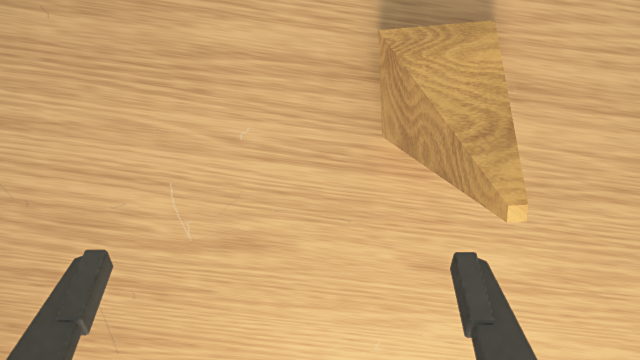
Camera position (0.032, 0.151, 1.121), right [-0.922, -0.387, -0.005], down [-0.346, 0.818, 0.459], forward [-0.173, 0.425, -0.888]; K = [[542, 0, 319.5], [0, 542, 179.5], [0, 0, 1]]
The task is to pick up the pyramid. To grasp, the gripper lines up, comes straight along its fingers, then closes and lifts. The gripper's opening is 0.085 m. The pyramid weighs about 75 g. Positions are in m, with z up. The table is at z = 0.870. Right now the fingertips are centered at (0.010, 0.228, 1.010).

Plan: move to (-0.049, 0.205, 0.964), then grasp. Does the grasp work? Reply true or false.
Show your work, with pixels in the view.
Open fingertips: (354, 180) and (615, 181)
Their height above the table: 0.094 m
Way in: clear.
The fingers overlap it by 0.012 m from their tips.
Width at the pads: 0.016 m
Once gripped, the pads press on it about 10° from head-on.
Weight: about 75 g
Center of mass: (450, 105)
The pads can hold that.
Answer: true
